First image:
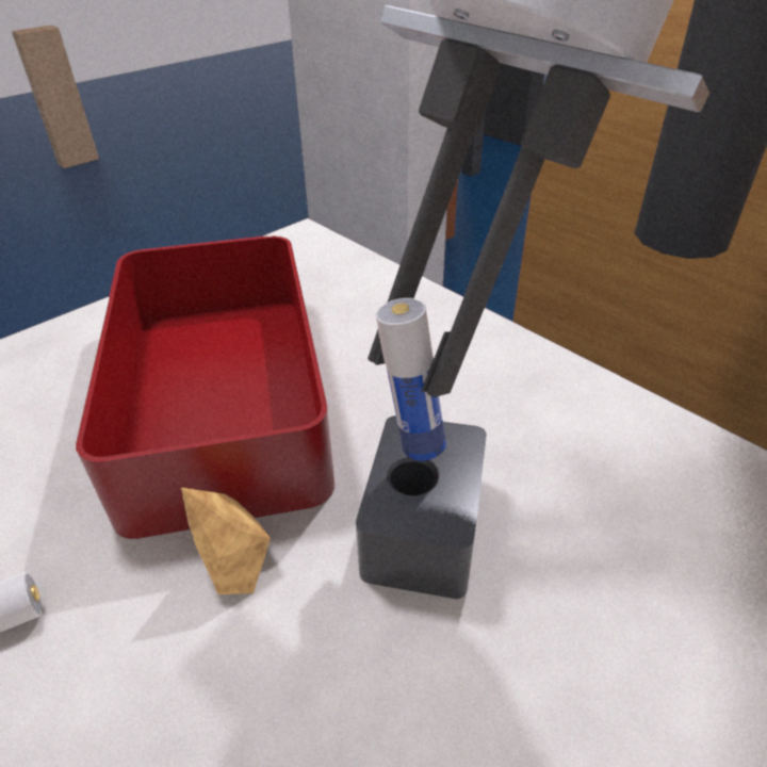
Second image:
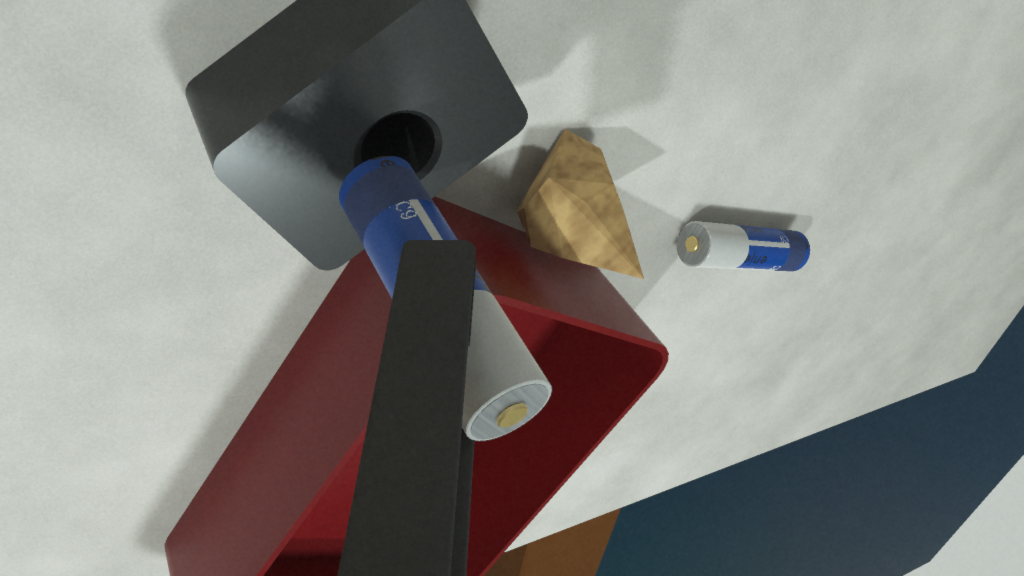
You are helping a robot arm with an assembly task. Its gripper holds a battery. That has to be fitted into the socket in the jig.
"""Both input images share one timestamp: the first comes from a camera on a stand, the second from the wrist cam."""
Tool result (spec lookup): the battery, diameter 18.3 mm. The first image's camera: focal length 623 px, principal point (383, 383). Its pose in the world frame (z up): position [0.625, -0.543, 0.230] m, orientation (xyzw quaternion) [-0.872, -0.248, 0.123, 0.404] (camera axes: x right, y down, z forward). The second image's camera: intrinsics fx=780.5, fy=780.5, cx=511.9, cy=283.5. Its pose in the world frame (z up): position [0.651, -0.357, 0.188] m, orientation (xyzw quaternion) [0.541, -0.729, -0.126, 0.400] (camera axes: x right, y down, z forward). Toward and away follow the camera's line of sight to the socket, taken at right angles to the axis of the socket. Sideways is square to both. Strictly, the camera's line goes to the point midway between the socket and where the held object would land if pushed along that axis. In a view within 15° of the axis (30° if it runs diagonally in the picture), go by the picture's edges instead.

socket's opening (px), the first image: (412, 475)
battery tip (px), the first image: (424, 445)
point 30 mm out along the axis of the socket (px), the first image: (414, 423)
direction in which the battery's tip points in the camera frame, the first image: [0.17, 0.80, 0.58]
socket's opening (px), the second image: (400, 151)
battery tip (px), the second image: (376, 186)
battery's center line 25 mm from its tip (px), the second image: (421, 262)
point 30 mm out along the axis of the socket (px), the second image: (450, 221)
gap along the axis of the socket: 9.2 mm
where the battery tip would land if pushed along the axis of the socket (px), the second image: (363, 165)
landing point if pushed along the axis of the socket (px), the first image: (423, 461)
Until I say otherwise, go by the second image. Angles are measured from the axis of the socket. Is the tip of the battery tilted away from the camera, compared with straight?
No
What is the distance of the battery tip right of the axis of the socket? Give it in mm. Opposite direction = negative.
-9.3
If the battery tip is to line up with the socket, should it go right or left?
right
